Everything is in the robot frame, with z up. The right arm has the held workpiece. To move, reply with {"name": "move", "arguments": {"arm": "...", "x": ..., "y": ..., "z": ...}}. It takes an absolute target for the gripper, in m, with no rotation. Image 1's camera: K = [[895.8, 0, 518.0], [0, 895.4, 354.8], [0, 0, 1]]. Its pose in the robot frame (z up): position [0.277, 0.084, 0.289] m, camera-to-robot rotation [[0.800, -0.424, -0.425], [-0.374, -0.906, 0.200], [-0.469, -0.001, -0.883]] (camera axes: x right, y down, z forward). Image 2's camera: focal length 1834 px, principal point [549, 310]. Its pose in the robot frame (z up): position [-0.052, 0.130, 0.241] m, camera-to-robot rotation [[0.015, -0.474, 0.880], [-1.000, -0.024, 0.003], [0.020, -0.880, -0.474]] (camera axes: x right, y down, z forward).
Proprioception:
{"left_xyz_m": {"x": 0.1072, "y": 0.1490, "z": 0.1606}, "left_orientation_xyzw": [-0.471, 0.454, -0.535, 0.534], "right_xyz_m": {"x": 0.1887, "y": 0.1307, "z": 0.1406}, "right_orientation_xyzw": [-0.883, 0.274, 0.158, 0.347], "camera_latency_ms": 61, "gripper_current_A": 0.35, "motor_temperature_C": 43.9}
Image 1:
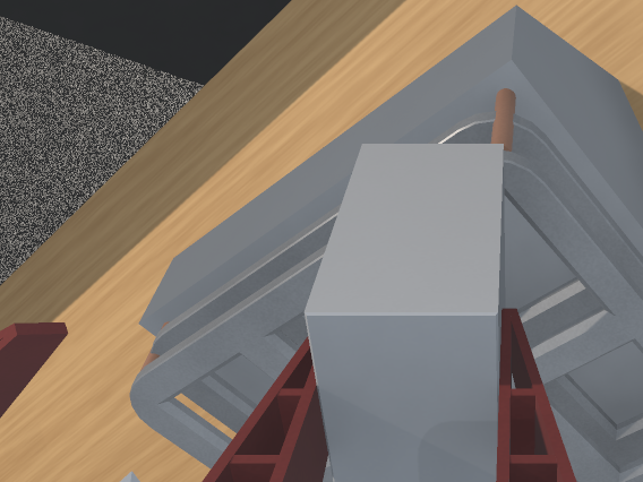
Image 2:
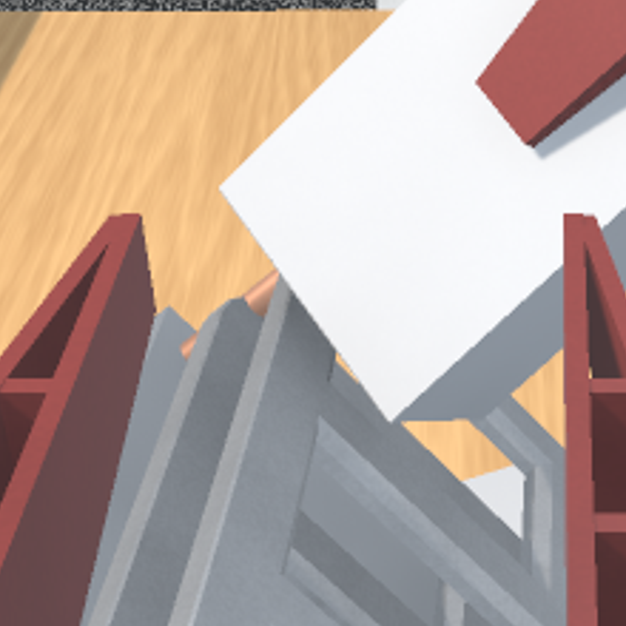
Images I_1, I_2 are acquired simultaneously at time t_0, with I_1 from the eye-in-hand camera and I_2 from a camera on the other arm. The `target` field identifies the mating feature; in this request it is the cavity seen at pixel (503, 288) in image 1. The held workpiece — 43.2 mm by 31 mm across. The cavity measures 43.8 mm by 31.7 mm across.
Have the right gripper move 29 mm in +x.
{"name": "move", "arguments": {"arm": "right", "x": 0.2177, "y": 0.1307, "z": 0.1406}}
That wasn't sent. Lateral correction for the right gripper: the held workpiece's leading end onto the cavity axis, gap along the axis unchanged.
{"name": "move", "arguments": {"arm": "right", "x": 0.1892, "y": 0.1146, "z": 0.1225}}
